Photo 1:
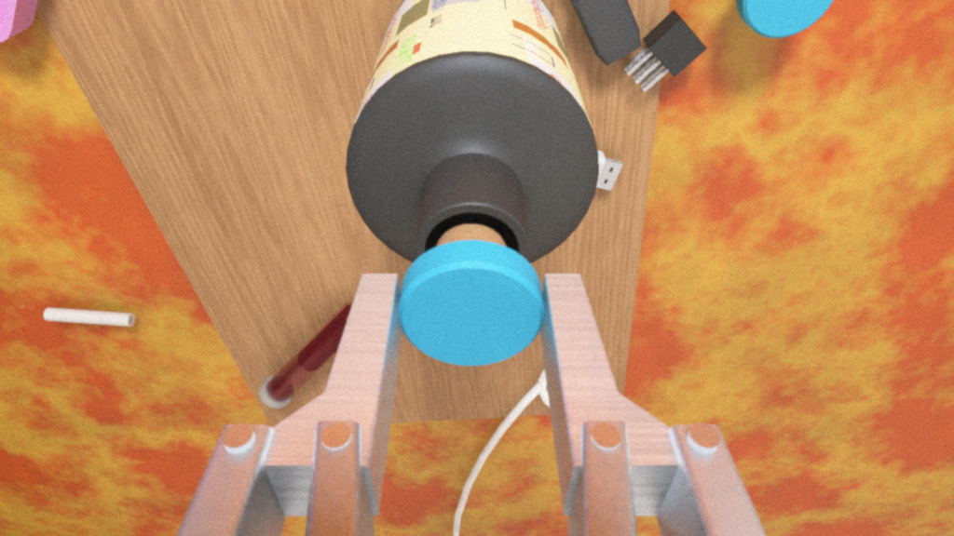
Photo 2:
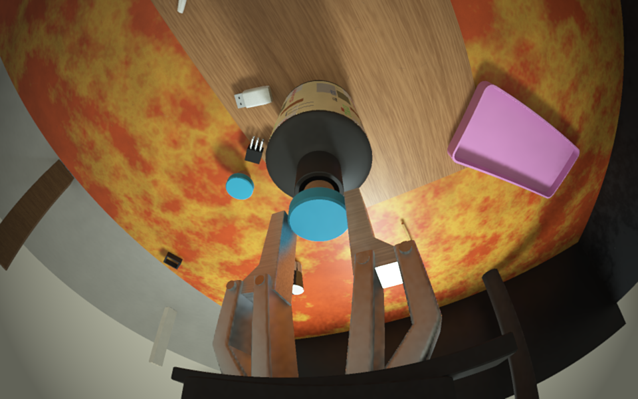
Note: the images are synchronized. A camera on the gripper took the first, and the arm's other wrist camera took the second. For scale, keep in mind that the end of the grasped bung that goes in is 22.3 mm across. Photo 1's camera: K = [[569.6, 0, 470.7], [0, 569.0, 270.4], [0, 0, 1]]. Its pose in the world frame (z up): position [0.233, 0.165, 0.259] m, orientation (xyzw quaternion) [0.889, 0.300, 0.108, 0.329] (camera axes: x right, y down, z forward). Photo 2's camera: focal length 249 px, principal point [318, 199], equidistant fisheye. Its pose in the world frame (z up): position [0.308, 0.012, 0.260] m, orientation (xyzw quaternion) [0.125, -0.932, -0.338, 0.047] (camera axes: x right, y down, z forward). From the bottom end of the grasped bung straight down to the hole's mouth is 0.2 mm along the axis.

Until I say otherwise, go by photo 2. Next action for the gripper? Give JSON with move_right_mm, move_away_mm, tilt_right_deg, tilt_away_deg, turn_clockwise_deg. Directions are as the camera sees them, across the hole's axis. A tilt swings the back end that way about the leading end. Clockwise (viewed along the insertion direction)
{"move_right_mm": -0.1, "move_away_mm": 0.3, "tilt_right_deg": 0, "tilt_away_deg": 0, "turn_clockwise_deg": 0}
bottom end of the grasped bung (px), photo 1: [471, 252]
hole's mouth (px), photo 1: [471, 251]
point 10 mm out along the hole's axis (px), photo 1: [471, 278]
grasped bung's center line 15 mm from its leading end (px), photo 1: [471, 294]
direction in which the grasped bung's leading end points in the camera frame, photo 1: [0.00, -0.65, 0.76]
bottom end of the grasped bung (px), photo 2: [319, 192]
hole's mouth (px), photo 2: [319, 192]
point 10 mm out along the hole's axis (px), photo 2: [319, 204]
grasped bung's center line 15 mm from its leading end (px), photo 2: [319, 210]
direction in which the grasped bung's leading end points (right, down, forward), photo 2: [0.00, -0.65, 0.76]
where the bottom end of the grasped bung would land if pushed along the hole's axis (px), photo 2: [319, 192]
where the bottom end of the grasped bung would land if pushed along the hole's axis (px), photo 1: [471, 252]

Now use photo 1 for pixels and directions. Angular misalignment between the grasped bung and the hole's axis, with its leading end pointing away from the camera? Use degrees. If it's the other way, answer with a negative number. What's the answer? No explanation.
0
